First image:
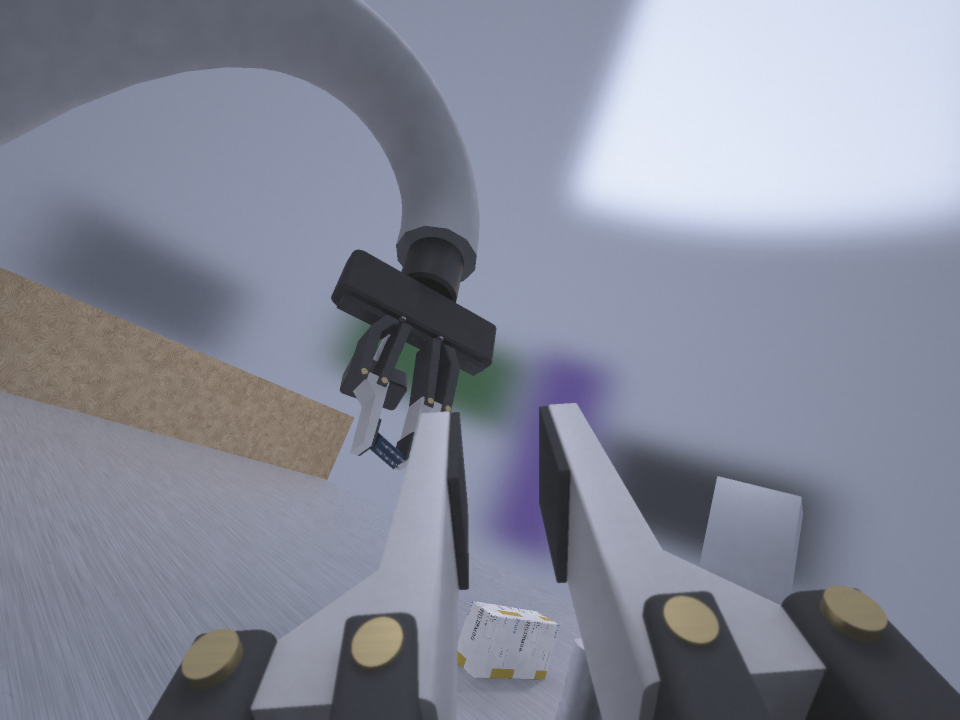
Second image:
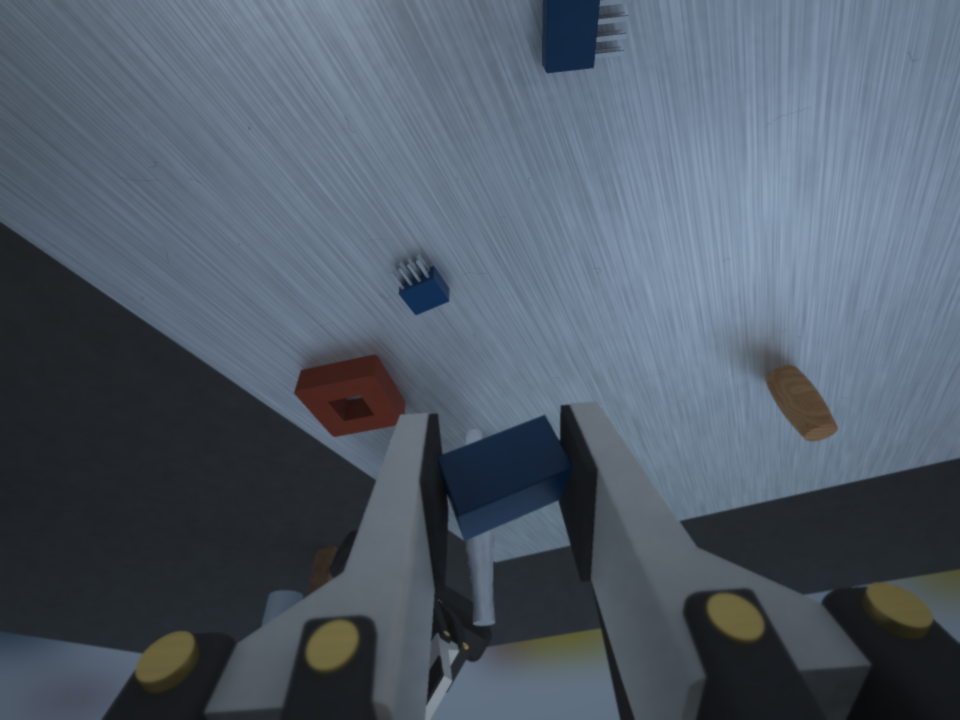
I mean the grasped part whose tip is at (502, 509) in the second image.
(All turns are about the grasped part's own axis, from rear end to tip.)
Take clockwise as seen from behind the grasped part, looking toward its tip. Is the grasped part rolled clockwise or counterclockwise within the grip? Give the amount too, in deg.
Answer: counterclockwise, 18.7 degrees
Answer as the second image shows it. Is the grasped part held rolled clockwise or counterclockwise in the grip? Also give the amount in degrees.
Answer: counterclockwise, 18.7 degrees
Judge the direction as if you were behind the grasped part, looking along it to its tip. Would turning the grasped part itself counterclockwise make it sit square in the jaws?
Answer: no
